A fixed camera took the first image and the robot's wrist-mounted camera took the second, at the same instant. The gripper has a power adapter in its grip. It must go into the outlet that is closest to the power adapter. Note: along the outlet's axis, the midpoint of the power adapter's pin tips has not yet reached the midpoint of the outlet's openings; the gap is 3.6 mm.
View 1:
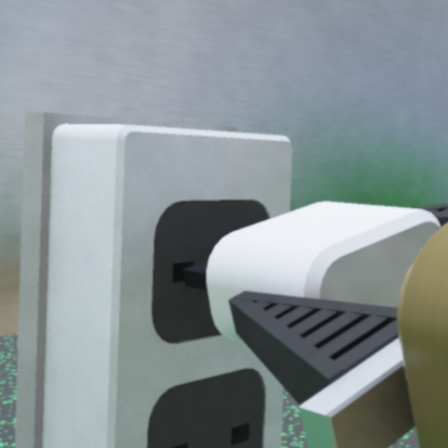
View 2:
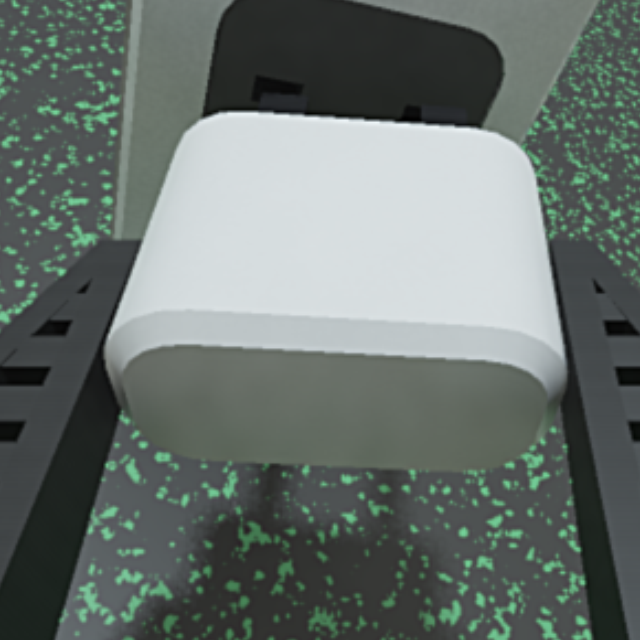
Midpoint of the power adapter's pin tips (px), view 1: (230, 259)
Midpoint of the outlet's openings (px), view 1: (216, 268)
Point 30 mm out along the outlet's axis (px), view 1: (316, 282)
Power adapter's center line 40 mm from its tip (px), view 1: (353, 279)
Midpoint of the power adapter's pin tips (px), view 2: (364, 110)
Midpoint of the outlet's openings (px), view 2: (352, 106)
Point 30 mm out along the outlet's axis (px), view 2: (371, 259)
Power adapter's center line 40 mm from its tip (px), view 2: (345, 333)
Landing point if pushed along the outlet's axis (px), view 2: (362, 95)
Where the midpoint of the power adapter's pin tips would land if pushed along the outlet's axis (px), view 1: (219, 258)
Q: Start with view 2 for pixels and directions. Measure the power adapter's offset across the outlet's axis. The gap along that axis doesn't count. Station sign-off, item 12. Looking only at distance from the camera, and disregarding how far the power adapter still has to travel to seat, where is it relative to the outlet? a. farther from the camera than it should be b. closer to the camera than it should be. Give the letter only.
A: b
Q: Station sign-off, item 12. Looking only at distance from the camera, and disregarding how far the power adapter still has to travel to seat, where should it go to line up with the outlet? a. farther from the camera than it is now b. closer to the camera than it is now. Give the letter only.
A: a
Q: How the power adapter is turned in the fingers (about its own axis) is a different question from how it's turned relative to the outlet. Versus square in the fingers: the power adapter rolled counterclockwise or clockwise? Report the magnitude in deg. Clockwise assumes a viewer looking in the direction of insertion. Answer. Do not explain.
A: Clockwise, 5°
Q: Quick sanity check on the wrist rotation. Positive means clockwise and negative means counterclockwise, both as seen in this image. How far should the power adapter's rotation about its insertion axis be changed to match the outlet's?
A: 14°
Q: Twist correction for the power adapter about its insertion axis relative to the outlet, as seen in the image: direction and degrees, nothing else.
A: clockwise 14°
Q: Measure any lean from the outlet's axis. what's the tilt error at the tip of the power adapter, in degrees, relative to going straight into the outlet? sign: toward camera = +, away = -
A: -3°
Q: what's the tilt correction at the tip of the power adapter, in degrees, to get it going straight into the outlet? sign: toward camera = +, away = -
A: +3°
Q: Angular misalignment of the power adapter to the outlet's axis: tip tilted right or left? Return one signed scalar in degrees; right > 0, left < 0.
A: 8
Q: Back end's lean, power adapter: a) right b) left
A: b
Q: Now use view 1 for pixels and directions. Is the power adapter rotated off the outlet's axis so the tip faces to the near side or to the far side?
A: Far side
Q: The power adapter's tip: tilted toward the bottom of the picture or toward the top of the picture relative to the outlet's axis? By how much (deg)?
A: Up, 1°
